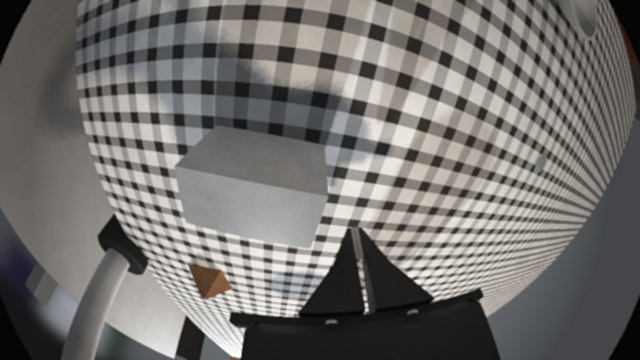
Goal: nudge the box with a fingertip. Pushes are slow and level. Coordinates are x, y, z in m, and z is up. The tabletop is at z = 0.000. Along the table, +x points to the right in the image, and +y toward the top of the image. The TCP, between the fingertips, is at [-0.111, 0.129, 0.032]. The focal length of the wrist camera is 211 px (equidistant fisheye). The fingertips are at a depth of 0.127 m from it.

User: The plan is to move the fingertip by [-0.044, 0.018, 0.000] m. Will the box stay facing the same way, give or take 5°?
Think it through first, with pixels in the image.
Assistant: The push goes from [353, 229] to [279, 209].
In the image, it goes mostly left.
The center of mass is at [256, 181]. Projected to the push's height, it's at [254, 188].
The push's line passes below the center of mass.
Pushing left, below the center of mass, turns it clockwise.
Answer: No
